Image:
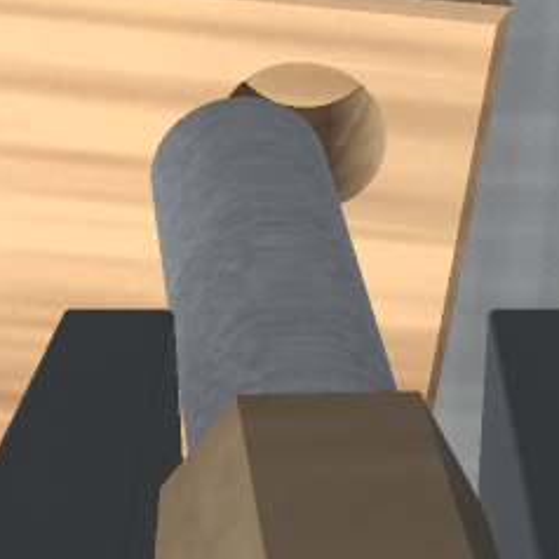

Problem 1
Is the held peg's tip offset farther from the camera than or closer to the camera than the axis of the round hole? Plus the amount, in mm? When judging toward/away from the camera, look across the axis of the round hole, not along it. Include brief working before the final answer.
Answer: Tip at (239, 176), round hole at (301, 139)
Gap along the axis ≈ 7.3 mm
Pushed straight in, it lands at (242, 133)
Its miss has a component of 2.8 px closer to the camera
Scale that way ≈ 9.74 px/mm
Offset = 2.8 / 9.74 = 0.3 mm
So: closer, 0.3 mm
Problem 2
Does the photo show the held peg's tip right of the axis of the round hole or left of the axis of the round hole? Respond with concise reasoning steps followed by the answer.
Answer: Tip at (239, 176), round hole at (301, 139)
Gap along the axis ≈ 7.3 mm
Pushed straight in, it lands at (242, 133)
Its miss has a component of 58.7 px left
Scale that way ≈ 11.09 px/mm
Offset = 58.7 / 11.09 = 5.3 mm
So: left
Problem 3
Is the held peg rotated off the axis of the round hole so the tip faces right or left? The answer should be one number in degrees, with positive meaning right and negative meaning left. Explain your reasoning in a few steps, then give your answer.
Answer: Tip at (239, 176)
30 mm back along its center line: (287, 393)
If it were straight, that would be at (220, 397)
The difference has a component of 66.9 px right
At about 13.95 px/mm, that's 66.9 / 13.95 = 4.8 mm
Its back end leans asin(4.8 / 30) = 9° that way, so its tip points left
So: -9
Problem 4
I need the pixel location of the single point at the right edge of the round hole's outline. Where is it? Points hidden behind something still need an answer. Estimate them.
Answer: (386, 145)
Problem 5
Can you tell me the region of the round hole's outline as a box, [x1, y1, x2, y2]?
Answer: [216, 61, 386, 212]
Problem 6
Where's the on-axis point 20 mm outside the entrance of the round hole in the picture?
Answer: (297, 266)
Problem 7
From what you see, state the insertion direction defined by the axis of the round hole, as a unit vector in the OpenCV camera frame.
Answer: [0.00, -0.65, 0.76]
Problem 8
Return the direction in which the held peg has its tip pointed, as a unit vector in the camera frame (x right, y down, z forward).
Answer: [-0.16, -0.64, 0.75]
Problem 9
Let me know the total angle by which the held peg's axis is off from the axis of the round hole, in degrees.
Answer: 9 degrees
